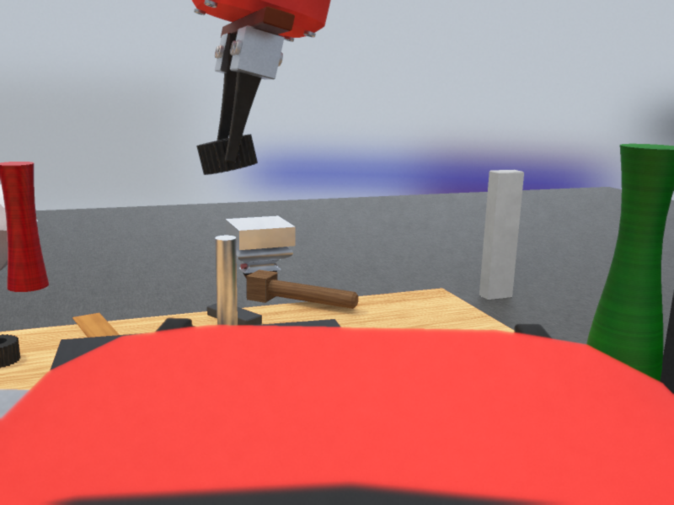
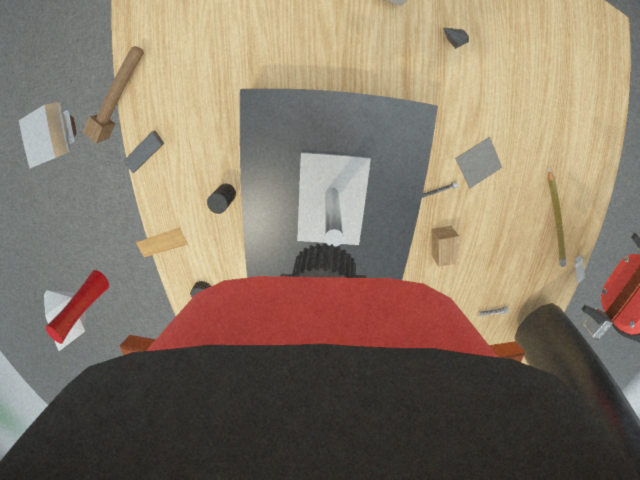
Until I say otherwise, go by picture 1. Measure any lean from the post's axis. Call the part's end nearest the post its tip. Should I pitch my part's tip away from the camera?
Yes.
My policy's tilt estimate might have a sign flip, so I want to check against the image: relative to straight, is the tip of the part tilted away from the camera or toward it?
The tip is tilted toward the camera.
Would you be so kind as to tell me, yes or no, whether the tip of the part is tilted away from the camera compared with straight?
No
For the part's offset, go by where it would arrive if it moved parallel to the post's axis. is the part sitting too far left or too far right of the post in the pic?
too far right
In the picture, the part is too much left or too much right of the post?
Too much right
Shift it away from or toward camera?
Toward
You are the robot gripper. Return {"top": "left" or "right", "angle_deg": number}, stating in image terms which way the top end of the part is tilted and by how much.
{"top": "left", "angle_deg": 12.4}
